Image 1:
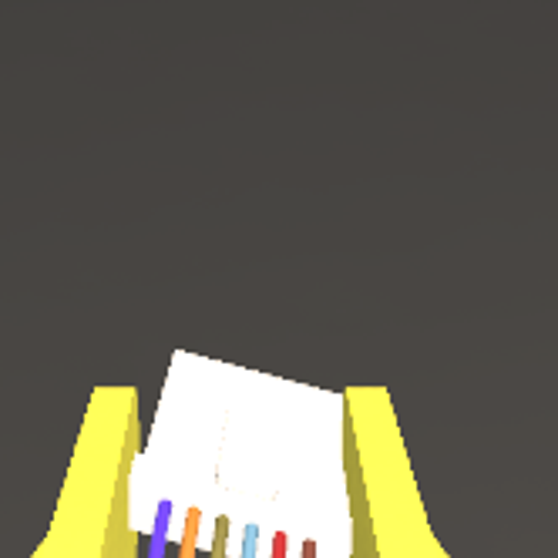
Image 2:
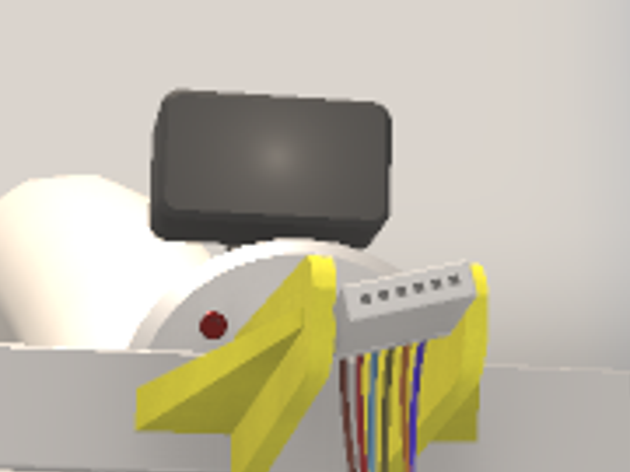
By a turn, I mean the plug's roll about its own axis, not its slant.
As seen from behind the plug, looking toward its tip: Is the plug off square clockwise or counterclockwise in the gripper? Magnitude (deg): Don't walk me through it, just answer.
14 degrees clockwise

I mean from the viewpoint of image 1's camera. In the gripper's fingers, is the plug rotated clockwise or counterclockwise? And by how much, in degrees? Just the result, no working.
14 degrees clockwise

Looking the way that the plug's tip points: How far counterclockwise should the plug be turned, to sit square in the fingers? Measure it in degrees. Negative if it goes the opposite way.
14

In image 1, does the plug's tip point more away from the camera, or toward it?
Away
